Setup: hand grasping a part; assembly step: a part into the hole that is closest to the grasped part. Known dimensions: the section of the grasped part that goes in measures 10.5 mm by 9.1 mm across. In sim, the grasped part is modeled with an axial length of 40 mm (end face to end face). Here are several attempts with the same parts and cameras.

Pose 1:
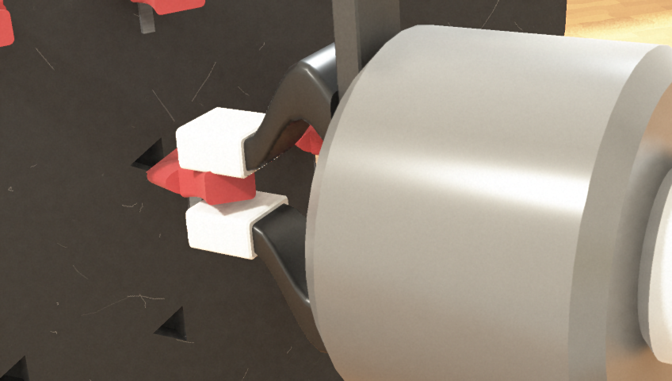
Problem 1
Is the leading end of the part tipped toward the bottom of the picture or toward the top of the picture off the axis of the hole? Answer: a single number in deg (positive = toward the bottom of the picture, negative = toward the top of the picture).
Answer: 12

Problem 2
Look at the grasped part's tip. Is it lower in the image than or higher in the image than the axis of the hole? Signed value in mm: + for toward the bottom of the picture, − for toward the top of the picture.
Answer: -1.3

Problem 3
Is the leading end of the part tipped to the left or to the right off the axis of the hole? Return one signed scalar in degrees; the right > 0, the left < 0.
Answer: 1

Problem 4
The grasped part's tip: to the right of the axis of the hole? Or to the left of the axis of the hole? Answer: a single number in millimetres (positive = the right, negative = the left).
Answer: -1.0

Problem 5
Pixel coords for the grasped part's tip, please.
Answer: [167, 169]

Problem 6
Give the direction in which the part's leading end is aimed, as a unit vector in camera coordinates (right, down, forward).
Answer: [-0.48, -0.11, 0.87]

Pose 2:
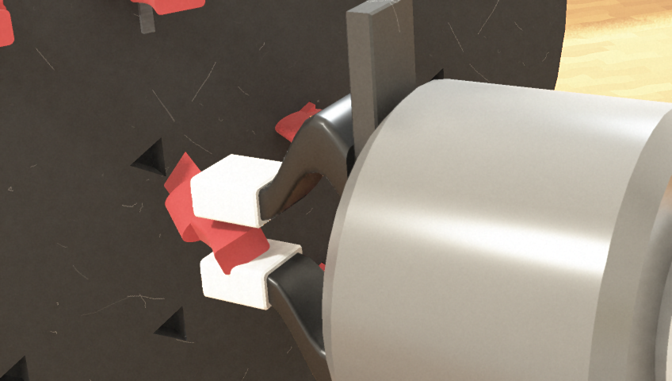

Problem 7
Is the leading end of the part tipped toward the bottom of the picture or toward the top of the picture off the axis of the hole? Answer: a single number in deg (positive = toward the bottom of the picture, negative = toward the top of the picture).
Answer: -9

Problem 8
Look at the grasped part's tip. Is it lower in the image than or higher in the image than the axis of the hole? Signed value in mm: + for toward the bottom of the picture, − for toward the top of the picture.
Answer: -1.4

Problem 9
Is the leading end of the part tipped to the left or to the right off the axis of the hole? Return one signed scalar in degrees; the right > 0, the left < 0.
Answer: 4

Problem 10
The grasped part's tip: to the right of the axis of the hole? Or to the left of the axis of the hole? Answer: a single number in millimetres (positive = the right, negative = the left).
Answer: 1.5

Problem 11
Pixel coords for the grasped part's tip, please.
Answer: [183, 172]

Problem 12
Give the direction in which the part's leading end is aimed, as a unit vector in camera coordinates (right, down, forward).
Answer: [-0.43, -0.46, 0.78]

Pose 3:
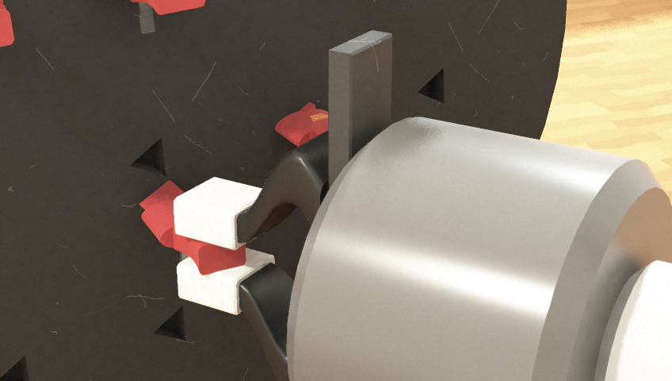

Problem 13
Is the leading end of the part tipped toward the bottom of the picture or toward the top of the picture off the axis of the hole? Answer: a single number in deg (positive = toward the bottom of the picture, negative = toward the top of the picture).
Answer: -2

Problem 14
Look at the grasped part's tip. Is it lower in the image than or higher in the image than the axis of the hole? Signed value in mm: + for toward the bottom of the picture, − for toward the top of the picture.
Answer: 11.1

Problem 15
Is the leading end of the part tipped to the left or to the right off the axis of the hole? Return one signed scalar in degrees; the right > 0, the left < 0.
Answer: 1

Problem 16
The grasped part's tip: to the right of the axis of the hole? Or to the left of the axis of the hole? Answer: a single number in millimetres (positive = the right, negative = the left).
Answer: 1.1

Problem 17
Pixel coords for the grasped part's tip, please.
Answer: [159, 199]

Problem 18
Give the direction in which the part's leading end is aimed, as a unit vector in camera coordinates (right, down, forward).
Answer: [-0.49, -0.34, 0.80]

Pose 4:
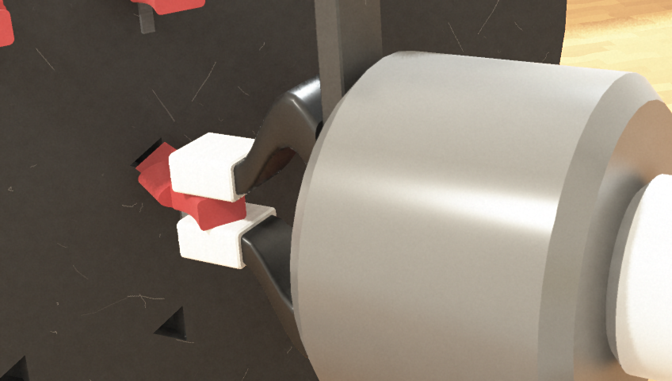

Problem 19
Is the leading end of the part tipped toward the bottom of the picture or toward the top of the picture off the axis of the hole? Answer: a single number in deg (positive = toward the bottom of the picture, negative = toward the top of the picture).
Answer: 0

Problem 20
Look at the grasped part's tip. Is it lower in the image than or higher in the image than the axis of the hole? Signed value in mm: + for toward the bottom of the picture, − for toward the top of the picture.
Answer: 0.2

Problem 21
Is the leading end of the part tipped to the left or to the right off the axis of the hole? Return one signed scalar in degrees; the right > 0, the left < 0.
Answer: 0

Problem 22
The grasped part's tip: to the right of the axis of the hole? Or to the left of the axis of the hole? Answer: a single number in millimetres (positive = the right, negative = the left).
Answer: 0.1

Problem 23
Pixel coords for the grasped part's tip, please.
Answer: [156, 162]

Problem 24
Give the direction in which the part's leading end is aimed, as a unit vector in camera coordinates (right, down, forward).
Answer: [-0.51, -0.30, 0.81]

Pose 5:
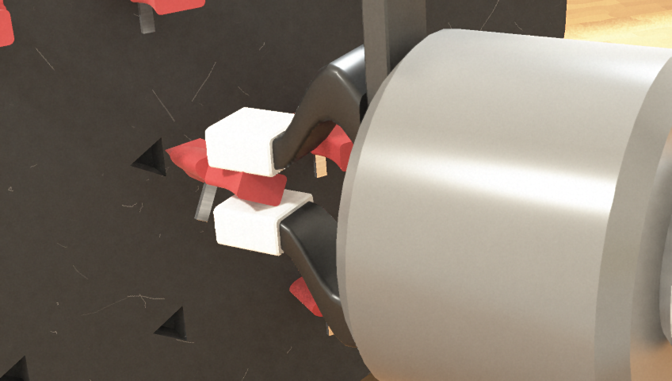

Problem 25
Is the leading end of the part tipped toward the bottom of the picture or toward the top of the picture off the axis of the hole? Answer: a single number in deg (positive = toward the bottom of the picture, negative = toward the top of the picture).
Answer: 5

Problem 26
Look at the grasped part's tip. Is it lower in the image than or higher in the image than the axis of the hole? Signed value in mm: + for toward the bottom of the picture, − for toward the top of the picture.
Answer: -3.1

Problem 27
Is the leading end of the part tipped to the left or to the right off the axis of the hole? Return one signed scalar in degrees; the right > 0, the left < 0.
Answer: -3

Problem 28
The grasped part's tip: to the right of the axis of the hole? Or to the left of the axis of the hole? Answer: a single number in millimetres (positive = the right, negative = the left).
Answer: 5.4

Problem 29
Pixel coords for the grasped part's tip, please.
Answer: [184, 154]

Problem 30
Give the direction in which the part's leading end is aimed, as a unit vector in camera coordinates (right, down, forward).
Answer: [-0.55, -0.21, 0.81]

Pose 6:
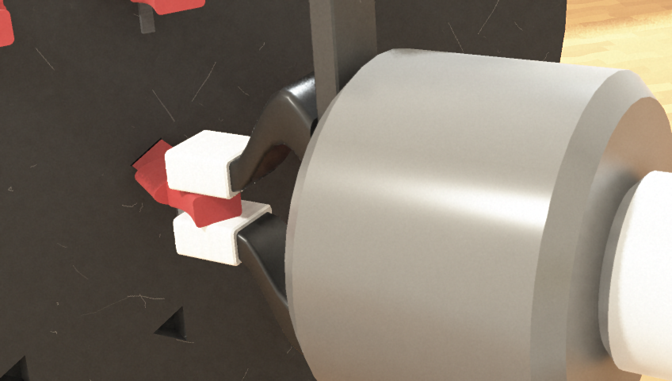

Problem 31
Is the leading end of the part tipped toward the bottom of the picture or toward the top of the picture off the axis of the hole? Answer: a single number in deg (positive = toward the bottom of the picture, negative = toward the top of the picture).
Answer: 0

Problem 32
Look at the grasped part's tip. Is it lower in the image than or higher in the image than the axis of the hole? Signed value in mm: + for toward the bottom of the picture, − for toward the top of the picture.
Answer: 0.0

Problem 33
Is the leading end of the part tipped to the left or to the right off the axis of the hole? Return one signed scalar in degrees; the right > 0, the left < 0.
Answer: 0

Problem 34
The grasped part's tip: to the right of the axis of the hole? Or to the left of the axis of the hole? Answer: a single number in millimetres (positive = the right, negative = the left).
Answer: 0.0

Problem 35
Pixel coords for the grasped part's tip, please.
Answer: [152, 160]

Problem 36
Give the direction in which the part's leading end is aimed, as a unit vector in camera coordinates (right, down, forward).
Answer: [-0.50, -0.30, 0.81]

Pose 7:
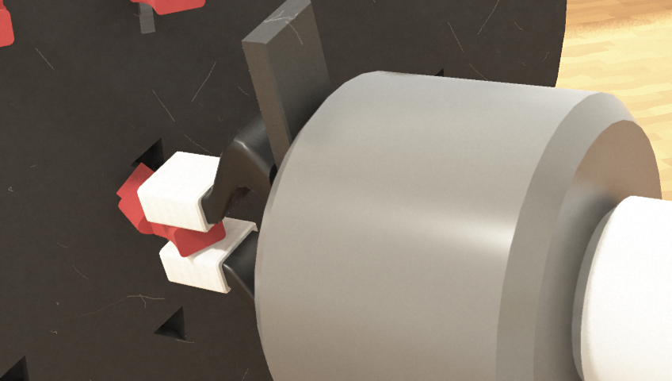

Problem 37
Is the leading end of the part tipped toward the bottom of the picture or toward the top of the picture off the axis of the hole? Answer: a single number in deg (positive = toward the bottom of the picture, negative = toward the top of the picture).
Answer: 0

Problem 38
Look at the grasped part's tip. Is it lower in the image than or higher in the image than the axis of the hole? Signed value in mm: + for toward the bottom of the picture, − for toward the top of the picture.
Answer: 4.8

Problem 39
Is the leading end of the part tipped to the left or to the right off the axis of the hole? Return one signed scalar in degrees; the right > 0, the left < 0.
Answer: 0

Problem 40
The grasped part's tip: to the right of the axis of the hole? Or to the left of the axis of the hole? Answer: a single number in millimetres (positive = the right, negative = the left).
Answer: -5.9

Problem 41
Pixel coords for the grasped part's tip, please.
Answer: [136, 183]

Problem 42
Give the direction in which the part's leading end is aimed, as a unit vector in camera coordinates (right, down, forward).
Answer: [-0.50, -0.30, 0.81]
